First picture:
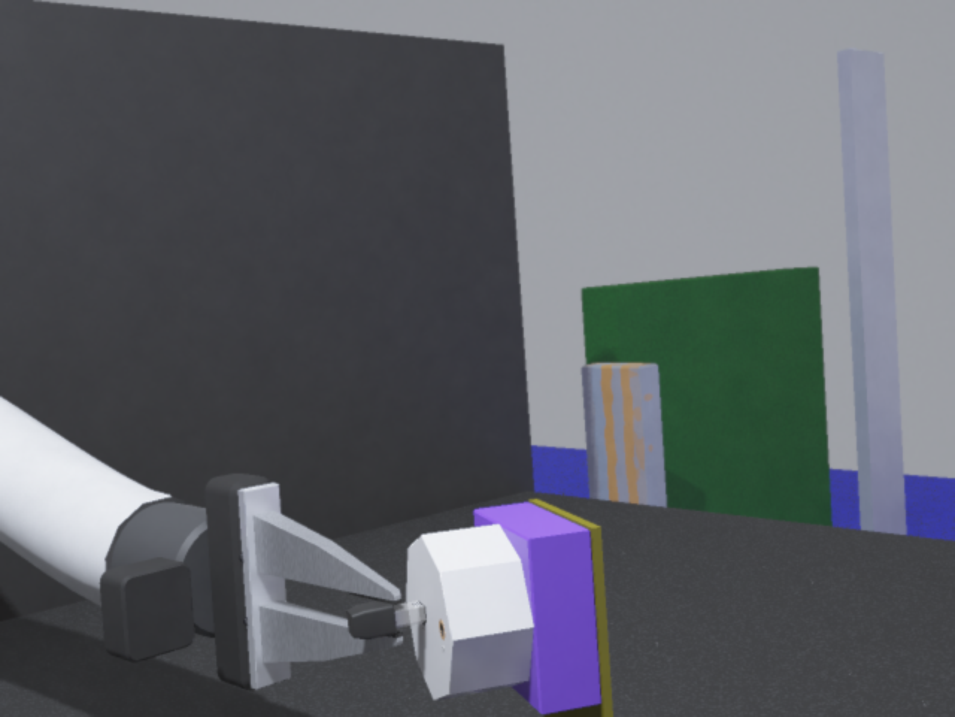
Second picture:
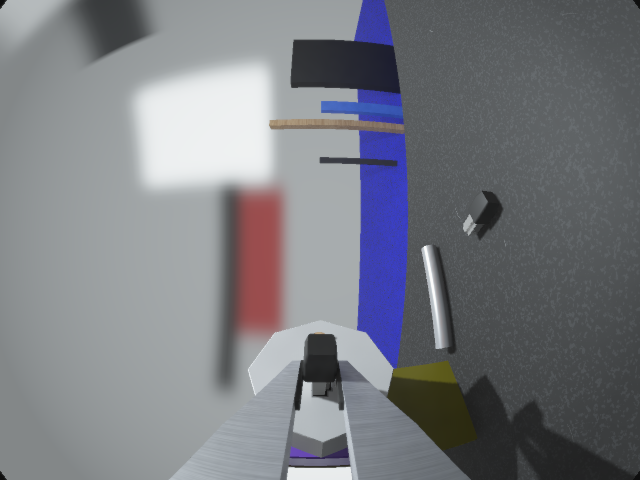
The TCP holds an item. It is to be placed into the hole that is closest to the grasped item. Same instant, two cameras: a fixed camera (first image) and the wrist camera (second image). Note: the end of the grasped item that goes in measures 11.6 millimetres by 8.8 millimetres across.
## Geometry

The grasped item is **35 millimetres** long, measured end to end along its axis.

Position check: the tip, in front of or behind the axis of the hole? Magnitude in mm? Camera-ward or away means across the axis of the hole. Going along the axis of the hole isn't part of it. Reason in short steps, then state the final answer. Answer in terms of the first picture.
The first picture: tip at (421, 610), hole at (422, 612)
The second picture: tip at (317, 385), hole at (319, 385)
Let g be the gap along the axis, d the offset away from the first picture's camera, and s the offset downward in the first picture
s ≈ -0.9 mm
In the first picture it looks 0.3 mm out along the axis: 0.97 g + 0.24 d = 0.3
In the second picture it looks 0.2 mm out along the axis: 0.47 g - 0.84 d + 0.27 s = 0.2
Solving: g = 0.4 mm, d = -0.3 mm
So: 0.3 mm in front
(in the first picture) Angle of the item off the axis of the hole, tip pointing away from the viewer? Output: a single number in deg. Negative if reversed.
1
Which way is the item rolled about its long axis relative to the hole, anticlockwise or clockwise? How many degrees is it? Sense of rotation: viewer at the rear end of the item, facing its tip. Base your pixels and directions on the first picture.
1 degree clockwise
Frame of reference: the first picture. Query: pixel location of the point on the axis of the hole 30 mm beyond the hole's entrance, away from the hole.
(361, 621)
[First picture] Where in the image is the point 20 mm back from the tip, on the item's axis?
(381, 618)
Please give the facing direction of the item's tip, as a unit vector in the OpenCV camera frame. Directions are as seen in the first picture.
[0.94, -0.12, 0.32]
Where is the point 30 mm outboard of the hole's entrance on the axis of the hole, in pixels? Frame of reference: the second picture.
(320, 353)
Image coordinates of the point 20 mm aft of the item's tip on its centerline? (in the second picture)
(319, 364)
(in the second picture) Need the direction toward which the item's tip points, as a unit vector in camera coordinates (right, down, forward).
[-0.04, 0.89, 0.45]
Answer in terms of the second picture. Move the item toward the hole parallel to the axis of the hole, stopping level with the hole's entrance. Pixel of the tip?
(317, 385)
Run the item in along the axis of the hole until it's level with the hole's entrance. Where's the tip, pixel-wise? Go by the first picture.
(422, 610)
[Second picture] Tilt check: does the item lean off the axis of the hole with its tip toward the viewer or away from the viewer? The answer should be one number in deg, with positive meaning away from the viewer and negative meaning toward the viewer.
-1
